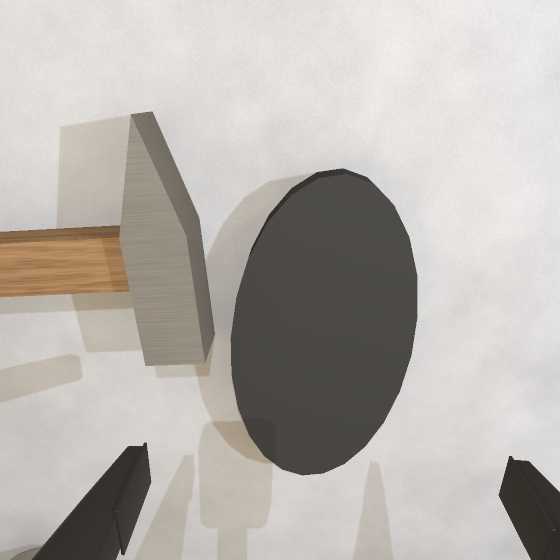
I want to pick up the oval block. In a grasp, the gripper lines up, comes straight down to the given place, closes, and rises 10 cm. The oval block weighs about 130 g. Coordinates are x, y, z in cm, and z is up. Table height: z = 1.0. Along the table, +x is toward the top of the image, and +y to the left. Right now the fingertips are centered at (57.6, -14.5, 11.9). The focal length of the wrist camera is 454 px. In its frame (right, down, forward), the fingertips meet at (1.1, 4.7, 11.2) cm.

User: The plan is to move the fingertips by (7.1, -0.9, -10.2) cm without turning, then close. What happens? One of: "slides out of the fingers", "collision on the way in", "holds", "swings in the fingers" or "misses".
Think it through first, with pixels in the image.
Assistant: Open fingertips: (229, 131) and (450, 136)
Their height above the table: 0.7 cm
Way in: clear.
Between the pads: nothing. They close 0.8 cm to the side of it.
Answer: misses

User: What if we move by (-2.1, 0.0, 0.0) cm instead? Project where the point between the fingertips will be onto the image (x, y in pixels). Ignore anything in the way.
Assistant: (321, 529)

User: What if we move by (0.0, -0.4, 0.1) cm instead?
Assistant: (341, 471)

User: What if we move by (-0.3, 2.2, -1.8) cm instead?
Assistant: (244, 426)

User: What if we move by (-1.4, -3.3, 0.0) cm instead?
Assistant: (451, 512)
